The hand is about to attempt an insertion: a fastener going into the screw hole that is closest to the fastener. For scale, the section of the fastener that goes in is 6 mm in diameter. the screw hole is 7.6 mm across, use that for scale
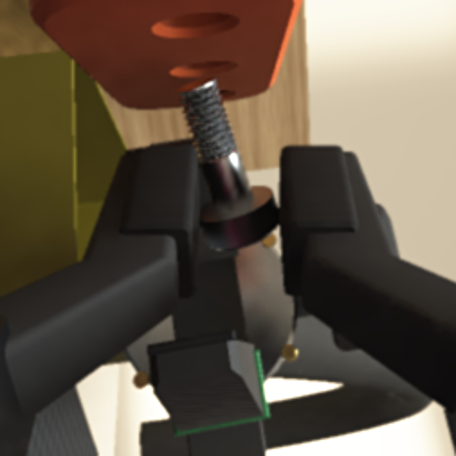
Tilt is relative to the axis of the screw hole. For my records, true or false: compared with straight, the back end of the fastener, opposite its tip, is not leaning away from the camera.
False

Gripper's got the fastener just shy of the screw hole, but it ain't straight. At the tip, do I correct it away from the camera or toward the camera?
Away

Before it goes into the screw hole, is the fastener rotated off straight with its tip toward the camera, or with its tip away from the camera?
It's rotated with its tip toward the camera.

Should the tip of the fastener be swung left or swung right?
It should be swung right.

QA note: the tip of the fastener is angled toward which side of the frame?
Left

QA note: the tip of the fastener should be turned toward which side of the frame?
Right

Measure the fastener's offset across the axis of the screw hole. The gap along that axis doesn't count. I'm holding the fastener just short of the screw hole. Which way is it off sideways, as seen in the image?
Left.
